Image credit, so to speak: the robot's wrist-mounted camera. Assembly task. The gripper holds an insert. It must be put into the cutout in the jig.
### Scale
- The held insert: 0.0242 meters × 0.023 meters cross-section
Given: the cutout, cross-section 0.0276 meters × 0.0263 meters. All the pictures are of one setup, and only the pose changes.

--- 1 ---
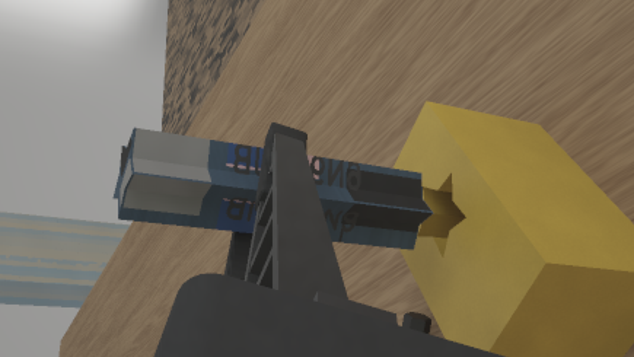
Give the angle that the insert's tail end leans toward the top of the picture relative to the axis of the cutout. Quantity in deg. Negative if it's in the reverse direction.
0
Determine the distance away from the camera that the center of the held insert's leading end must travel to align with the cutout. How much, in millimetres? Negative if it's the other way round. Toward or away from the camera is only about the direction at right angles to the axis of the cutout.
0
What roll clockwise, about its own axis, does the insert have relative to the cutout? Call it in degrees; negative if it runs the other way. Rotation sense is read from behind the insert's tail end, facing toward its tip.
0
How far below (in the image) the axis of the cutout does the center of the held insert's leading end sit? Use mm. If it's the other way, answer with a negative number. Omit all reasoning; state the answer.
0
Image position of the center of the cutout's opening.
(439, 214)

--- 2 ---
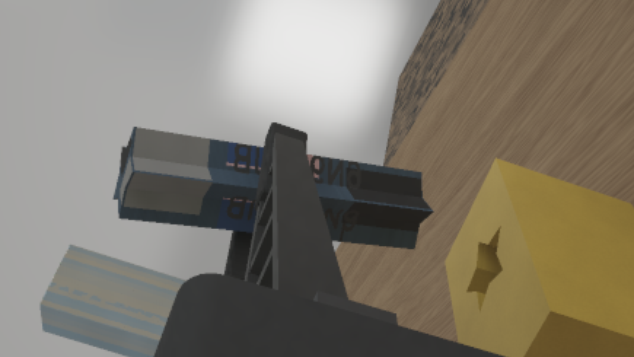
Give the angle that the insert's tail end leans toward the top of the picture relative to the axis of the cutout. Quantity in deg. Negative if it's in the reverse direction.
-9
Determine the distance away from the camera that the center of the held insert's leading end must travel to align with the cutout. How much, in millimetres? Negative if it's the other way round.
-2
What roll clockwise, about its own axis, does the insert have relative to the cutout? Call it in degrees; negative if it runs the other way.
1
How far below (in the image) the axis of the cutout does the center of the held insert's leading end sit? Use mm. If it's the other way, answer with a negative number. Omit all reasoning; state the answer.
-10
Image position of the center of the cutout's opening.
(485, 268)

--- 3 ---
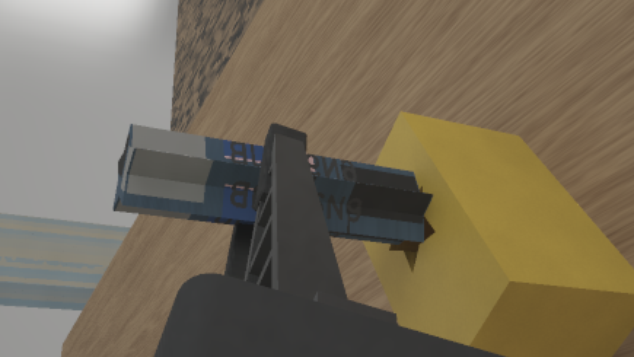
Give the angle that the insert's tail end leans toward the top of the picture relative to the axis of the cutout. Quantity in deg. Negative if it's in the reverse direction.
0
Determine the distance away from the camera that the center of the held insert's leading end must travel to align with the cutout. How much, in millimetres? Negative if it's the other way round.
1
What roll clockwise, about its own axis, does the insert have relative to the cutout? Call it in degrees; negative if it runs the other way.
-27
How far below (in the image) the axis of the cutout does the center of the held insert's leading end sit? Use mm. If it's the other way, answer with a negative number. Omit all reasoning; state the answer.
-5
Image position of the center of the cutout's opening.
(410, 227)
